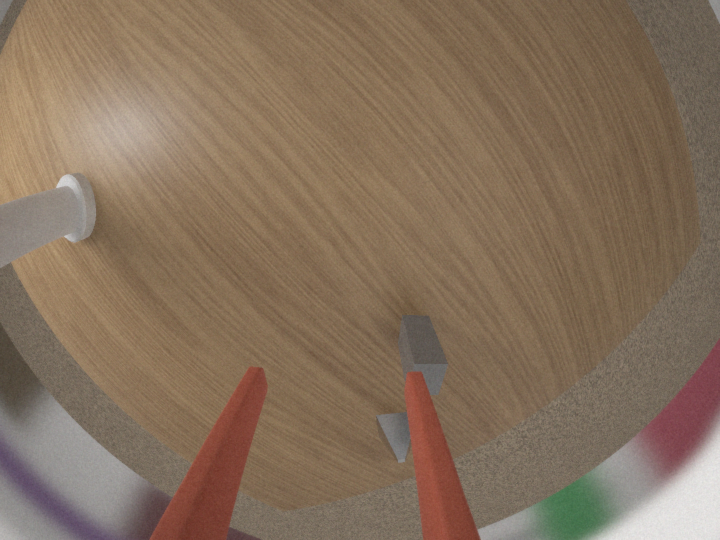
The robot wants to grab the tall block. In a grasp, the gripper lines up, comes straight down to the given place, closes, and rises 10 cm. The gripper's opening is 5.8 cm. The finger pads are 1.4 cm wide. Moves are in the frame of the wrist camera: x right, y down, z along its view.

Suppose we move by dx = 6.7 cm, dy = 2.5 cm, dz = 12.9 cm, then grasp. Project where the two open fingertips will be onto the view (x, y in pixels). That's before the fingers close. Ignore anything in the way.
(391, 350) and (454, 348)

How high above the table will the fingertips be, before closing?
4.8 cm

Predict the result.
It's held firmly, and lifts cleanly.

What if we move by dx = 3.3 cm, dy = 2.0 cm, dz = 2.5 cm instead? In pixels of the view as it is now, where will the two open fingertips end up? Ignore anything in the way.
(346, 399) and (457, 395)

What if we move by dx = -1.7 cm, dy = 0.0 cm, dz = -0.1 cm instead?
(229, 374) and (363, 383)

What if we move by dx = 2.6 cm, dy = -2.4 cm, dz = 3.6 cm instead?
(333, 310) and (443, 310)

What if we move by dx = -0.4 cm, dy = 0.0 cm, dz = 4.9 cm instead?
(285, 347) and (384, 349)

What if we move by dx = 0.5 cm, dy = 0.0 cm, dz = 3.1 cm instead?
(292, 357) and (405, 358)

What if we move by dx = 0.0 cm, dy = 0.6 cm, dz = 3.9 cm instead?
(288, 362) and (394, 365)

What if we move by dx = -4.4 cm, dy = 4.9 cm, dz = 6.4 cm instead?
(242, 403) and (322, 410)

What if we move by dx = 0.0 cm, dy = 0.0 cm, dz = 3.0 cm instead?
(284, 357) and (396, 359)
